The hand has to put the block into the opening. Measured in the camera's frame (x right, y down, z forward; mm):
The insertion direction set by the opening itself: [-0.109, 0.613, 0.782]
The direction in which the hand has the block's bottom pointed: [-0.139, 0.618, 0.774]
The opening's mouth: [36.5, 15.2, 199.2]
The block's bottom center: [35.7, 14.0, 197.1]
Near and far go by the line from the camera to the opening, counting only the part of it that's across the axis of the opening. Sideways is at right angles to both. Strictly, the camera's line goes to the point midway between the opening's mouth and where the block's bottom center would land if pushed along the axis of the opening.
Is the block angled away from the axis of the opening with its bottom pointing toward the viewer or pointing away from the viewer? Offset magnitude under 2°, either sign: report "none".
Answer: none
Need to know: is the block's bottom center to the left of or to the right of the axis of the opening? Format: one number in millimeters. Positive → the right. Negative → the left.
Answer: -1
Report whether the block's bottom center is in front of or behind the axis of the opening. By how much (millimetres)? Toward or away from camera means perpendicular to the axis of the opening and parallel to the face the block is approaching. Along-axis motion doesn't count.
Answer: 1 mm in front
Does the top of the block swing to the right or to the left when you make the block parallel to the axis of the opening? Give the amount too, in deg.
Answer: 1.3° left
